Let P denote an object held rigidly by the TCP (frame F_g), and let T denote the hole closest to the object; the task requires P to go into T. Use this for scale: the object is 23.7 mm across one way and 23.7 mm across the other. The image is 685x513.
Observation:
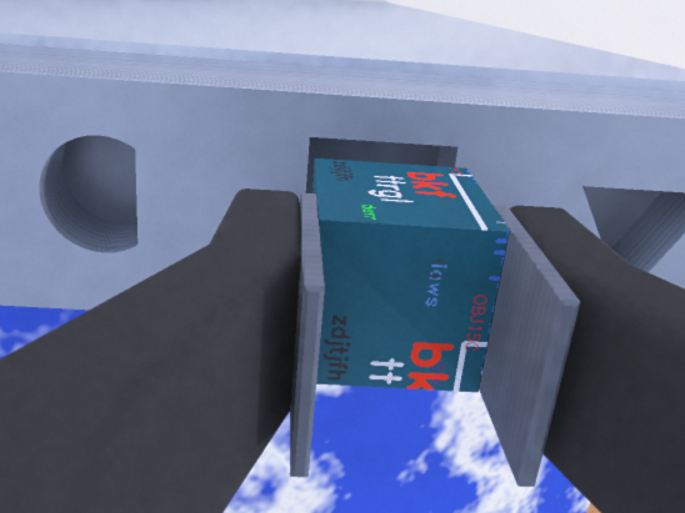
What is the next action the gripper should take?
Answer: It's lined up and straight, so guide it straight in.
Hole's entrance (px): [376, 212]
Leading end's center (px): [382, 234]
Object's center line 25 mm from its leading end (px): [400, 301]
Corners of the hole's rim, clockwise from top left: [309, 137], [458, 146], [437, 282], [300, 274]
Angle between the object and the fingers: 0°
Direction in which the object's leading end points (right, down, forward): [-0.02, -0.44, 0.90]
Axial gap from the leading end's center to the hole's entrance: 10.9 mm
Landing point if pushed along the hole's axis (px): [376, 212]
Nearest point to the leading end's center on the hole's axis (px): [382, 235]
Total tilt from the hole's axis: 0°
